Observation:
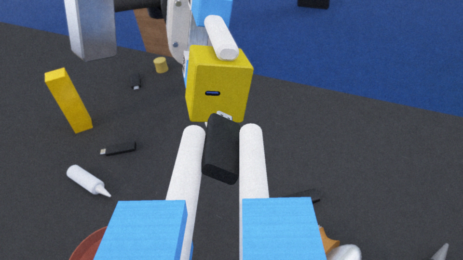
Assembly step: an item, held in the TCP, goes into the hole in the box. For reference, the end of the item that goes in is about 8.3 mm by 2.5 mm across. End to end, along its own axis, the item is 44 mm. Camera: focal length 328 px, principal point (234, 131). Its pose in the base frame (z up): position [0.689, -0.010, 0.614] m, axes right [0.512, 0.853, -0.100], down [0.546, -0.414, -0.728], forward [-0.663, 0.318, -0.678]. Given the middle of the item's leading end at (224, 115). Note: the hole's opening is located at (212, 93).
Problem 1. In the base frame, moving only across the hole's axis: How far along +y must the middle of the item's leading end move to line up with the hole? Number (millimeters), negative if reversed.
-1.4
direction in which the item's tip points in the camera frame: [0.01, -0.55, 0.84]
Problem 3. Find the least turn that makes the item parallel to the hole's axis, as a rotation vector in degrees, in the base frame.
[0, 4, 13]
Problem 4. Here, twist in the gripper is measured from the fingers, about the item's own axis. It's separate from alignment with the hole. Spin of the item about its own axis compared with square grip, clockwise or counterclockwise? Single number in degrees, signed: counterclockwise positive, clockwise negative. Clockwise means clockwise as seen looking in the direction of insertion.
-30
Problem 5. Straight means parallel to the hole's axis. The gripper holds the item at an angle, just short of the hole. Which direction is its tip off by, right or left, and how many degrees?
Right, 12 degrees
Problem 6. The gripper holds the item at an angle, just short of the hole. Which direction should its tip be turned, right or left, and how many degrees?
Left, 12 degrees
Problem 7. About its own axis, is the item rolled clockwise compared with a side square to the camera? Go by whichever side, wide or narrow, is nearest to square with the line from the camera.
yes
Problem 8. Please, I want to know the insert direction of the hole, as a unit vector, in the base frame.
[-0.95, 0.30, -0.11]
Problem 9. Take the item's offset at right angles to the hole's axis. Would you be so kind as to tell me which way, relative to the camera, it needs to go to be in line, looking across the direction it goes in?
Away from the camera
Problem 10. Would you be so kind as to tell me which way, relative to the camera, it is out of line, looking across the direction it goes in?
Toward the camera
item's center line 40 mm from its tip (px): (220, 168)
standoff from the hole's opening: 30.2 mm
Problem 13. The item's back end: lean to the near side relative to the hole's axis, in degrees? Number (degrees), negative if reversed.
+6
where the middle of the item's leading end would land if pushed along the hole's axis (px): (213, 86)
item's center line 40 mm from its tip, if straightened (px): (244, 169)
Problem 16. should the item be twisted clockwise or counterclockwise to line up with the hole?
counterclockwise
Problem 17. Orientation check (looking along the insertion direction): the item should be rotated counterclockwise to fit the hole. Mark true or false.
True
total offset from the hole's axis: 4.2 mm
